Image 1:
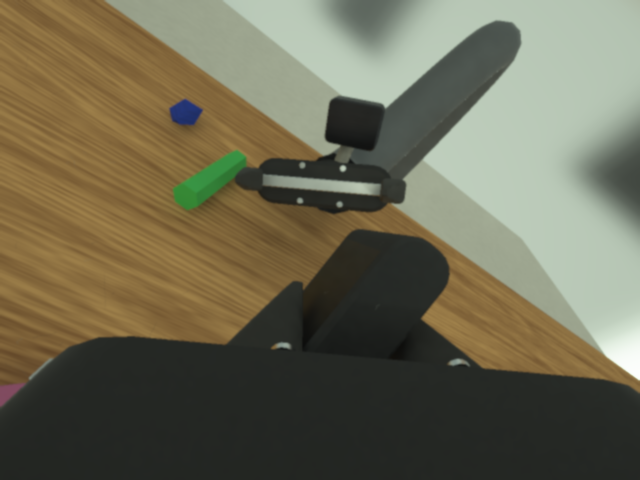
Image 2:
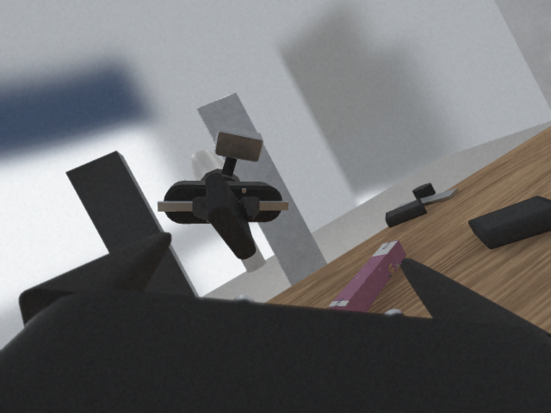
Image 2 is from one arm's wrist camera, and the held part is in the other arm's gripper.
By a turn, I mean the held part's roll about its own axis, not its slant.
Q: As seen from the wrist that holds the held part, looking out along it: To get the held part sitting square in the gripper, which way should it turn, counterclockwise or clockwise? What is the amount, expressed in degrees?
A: Counterclockwise, 32°
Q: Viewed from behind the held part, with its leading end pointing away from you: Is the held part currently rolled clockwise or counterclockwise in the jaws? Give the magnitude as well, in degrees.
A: Clockwise, 32°
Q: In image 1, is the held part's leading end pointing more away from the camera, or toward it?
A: Away
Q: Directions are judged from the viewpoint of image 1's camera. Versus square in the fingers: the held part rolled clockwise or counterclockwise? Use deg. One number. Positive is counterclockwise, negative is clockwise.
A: -32
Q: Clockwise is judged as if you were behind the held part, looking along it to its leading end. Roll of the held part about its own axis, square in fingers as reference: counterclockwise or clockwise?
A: Clockwise
